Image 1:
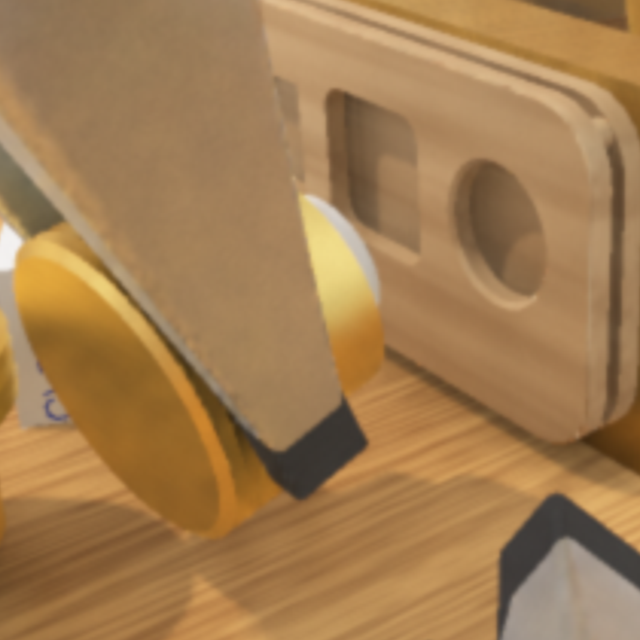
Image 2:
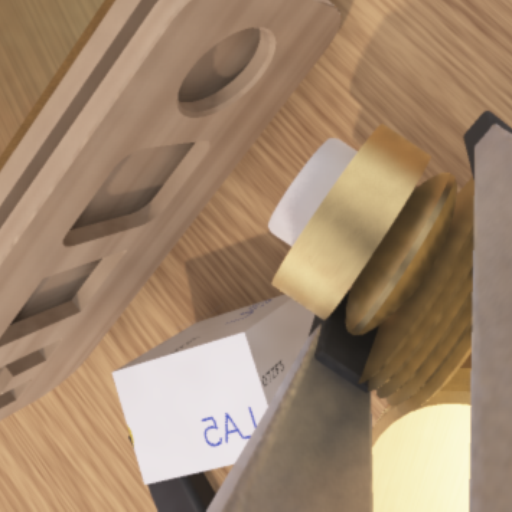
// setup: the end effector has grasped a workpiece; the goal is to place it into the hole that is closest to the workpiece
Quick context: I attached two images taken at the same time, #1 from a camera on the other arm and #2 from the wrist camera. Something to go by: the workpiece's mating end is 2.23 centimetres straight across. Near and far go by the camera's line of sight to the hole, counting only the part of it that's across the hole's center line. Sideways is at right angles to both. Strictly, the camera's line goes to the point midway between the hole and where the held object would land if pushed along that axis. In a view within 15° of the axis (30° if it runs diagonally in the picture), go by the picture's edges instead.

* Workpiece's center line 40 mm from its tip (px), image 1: (115, 397)
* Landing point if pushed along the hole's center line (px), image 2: (208, 88)
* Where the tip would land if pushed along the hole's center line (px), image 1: (478, 208)
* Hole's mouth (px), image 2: (229, 73)
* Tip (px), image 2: (301, 181)
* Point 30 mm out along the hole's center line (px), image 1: (342, 287)
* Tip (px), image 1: (331, 256)
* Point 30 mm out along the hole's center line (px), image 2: (325, 167)
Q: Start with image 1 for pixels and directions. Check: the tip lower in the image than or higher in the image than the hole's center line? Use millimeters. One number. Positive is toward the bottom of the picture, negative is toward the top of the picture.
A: -4.9
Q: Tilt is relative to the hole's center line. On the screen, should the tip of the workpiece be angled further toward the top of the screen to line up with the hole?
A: No
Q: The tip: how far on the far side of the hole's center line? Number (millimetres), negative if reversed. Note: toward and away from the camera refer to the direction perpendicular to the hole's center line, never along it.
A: +2.2
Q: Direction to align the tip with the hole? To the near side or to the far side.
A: Near side
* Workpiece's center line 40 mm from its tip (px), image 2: (467, 293)
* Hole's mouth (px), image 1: (495, 234)
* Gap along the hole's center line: 28.9 mm
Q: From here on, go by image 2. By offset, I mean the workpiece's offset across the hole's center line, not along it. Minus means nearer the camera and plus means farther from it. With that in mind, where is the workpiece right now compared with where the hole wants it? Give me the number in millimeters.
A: -1.2 mm
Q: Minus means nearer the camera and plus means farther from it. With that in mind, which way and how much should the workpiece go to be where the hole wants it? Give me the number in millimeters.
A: +1.2 mm
